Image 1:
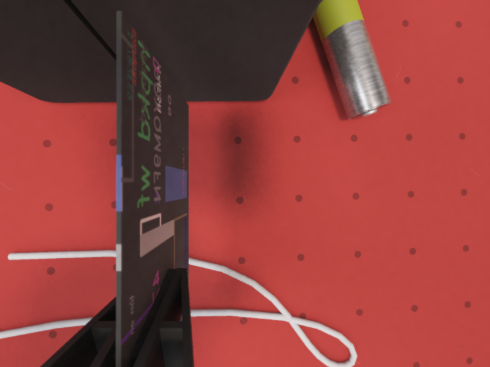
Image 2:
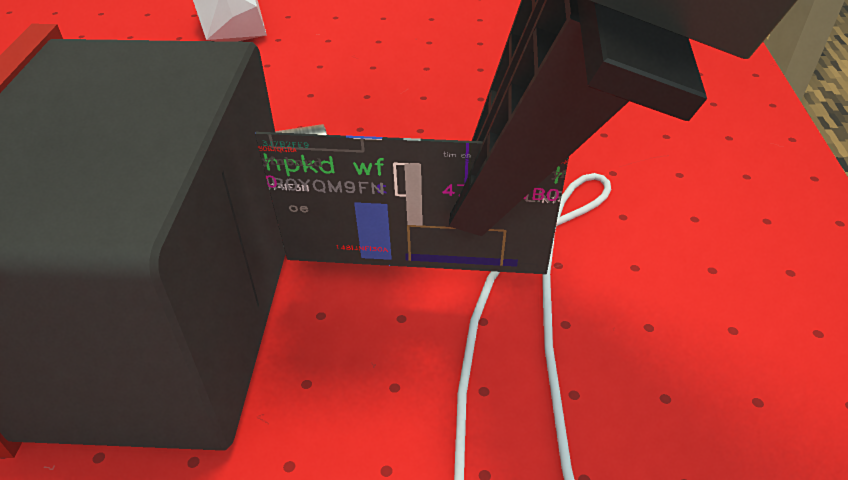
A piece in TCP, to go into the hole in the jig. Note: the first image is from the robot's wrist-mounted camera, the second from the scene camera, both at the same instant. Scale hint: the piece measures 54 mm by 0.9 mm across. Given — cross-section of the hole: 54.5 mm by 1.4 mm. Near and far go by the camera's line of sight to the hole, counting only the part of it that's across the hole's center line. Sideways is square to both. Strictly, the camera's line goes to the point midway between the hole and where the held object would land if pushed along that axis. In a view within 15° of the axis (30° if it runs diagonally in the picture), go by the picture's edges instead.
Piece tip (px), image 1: x=166, y=75
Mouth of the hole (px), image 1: x=117, y=59
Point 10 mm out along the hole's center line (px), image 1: x=118, y=93
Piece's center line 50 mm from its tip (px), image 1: x=165, y=254
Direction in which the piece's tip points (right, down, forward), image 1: [0.00, -1.00, 0.00]
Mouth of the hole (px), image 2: x=242, y=245
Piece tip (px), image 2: x=272, y=201
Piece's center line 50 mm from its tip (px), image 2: x=436, y=210
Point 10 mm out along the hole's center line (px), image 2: x=275, y=246
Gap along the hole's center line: 6.6 mm
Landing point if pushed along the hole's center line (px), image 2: x=251, y=201
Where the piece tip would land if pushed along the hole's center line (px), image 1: x=165, y=51
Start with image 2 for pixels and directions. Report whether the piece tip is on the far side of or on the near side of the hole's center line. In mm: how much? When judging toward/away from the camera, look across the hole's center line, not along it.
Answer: Far side, 7.8 mm
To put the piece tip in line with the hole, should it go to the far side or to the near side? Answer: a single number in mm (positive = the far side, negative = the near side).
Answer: -7.8
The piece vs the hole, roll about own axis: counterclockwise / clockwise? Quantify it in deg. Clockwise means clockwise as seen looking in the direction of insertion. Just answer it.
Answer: Counterclockwise, 5°
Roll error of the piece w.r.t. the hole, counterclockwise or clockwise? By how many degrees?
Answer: Counterclockwise, 5°
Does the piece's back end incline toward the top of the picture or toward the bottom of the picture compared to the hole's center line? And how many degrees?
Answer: Down, 1°
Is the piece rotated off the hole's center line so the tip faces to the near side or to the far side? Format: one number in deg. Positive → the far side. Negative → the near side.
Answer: +1
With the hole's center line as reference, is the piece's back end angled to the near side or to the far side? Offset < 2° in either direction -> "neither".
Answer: neither
